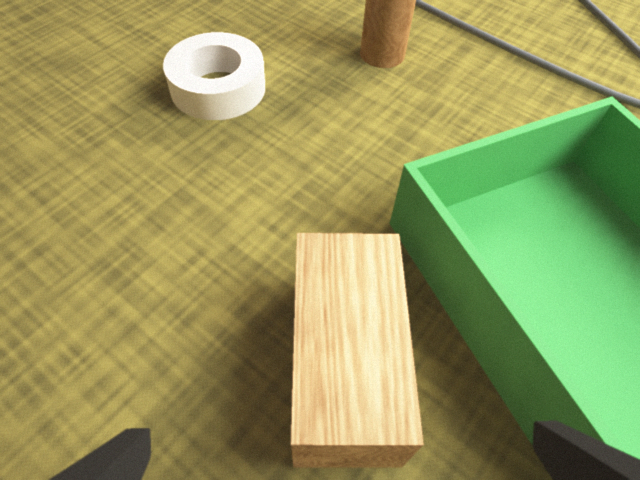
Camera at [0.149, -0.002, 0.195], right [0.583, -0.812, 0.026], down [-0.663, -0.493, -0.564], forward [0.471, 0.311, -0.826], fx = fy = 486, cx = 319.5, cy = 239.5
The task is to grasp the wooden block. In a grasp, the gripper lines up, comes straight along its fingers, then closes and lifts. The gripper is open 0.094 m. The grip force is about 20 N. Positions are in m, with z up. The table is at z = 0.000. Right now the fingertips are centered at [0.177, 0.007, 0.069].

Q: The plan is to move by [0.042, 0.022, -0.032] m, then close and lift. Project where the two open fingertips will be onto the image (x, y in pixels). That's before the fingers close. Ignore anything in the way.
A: [220, 321] and [484, 318]

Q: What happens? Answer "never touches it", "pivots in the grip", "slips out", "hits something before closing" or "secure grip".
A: secure grip
